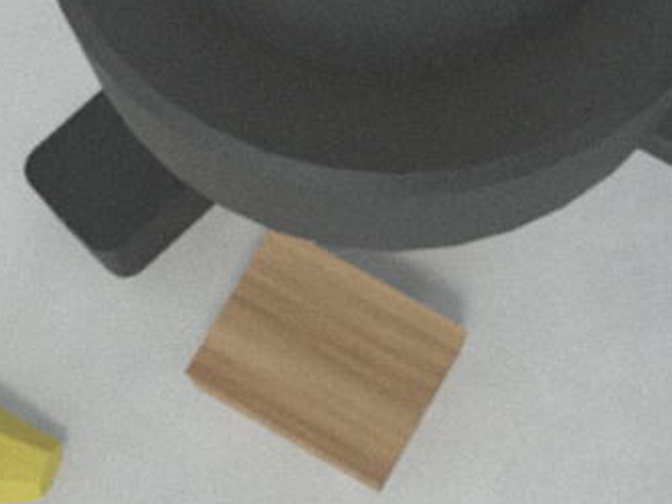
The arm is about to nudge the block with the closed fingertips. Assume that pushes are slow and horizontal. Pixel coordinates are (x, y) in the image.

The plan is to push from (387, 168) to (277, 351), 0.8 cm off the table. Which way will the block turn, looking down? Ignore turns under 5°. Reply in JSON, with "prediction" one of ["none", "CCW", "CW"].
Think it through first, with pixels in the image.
In the image, it goes mostly down.
The center of mass is at (328, 360).
The push's line passes left of the center of mass.
Pushing down, left of the center of mass, turns it counterclockwise.
Answer: {"prediction": "CCW"}
